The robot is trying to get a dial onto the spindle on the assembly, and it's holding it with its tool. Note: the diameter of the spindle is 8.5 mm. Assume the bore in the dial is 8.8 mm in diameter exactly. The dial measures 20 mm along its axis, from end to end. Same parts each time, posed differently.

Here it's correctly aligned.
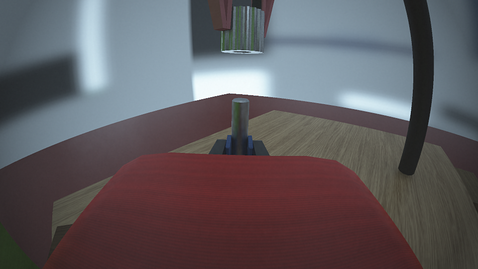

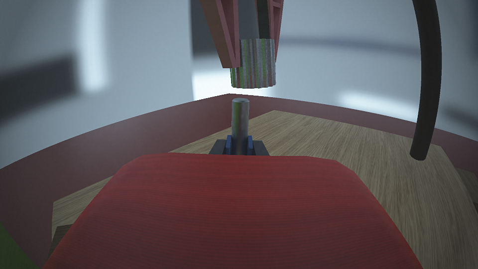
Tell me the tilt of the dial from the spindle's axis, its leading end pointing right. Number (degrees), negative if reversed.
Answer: 6
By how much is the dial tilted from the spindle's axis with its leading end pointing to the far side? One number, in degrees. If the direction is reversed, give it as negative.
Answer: 4
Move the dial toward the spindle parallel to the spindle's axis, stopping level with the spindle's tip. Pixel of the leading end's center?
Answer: (252, 101)
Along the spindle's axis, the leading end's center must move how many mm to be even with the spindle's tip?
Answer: 7.9 mm

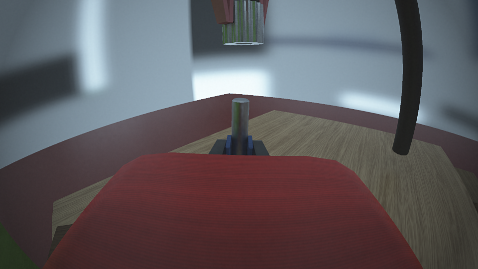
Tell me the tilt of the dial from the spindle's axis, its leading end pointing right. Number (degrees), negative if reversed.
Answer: 3
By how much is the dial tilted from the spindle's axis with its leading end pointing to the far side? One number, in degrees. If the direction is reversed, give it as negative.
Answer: 3
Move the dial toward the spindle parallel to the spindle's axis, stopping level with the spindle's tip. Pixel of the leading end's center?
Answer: (241, 97)
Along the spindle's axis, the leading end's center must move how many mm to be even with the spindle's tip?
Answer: 27.2 mm

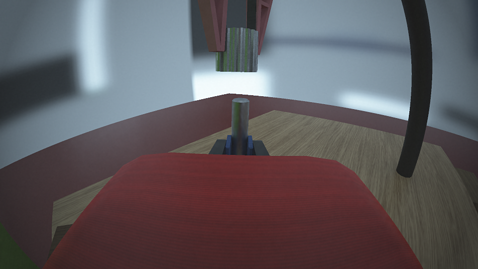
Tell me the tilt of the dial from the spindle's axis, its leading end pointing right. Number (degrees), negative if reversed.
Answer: 0
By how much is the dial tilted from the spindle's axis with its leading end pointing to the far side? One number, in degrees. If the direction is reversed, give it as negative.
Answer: 0
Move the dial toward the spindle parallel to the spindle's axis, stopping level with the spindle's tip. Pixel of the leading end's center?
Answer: (235, 98)
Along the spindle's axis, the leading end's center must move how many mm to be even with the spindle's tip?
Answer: 13.4 mm
